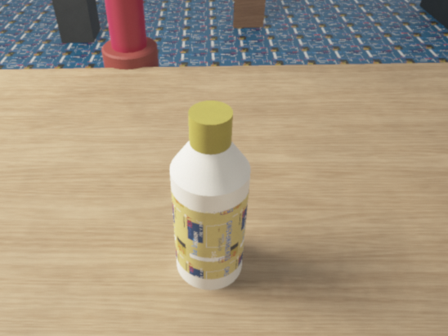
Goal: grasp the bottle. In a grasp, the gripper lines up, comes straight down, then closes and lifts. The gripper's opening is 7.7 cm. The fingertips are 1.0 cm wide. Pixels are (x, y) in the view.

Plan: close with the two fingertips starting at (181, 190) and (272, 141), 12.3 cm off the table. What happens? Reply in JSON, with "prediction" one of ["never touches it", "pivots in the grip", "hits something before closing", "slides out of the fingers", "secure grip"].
{"prediction": "slides out of the fingers"}
